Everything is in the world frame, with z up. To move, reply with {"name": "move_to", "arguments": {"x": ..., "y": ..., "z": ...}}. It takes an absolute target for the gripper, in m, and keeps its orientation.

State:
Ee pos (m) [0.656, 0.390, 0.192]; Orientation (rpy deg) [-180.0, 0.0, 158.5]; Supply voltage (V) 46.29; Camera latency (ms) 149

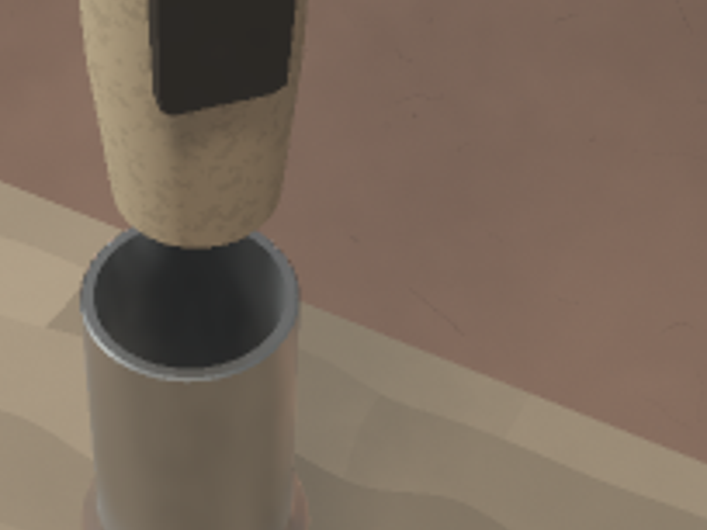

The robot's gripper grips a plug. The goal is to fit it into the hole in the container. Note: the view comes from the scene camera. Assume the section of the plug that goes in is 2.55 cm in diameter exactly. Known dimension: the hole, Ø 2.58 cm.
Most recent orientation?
[-180.0, 0.0, 158.5]
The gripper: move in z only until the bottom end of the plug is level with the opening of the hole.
{"name": "move_to", "arguments": {"x": 0.656, "y": 0.390, "z": 0.170}}
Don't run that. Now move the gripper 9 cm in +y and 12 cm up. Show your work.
Now at [0.656, 0.390, 0.192]
Move by [0.000, 0.090, 0.120]
x: 0.656 + 0.000 = 0.656
y: 0.390 + 0.090 = 0.480
z: 0.192 + 0.120 = 0.312
=> {"name": "move_to", "arguments": {"x": 0.656, "y": 0.480, "z": 0.312}}
